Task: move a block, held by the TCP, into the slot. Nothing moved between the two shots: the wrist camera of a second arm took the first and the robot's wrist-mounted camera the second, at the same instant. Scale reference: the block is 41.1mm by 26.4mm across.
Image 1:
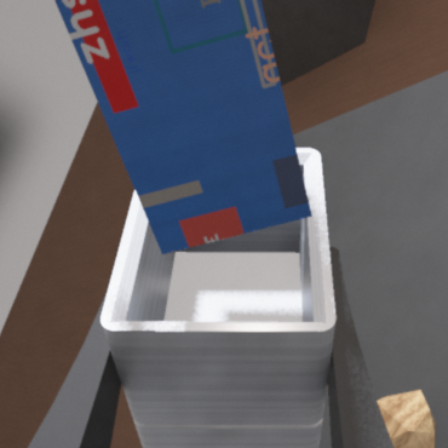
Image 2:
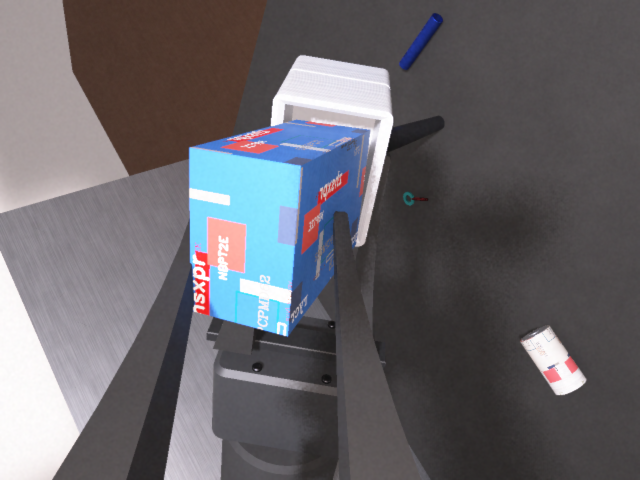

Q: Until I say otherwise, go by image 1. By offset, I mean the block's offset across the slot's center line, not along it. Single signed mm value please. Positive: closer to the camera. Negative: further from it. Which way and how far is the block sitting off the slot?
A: -1.8
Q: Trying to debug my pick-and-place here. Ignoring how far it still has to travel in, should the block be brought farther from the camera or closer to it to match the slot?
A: Closer
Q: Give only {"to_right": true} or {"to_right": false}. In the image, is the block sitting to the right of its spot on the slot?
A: {"to_right": true}
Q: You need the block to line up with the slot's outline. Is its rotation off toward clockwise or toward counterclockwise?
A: It's off toward counterclockwise.
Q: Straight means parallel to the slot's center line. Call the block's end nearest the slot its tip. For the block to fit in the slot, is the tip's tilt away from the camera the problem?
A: No
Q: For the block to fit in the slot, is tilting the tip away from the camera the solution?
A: Yes
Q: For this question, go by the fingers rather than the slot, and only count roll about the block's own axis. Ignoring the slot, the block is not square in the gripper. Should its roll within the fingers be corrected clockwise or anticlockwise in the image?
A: Anticlockwise
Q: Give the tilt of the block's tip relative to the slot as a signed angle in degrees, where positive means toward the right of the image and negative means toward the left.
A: +13.4°
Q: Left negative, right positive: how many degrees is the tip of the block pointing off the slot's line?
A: 13.4°
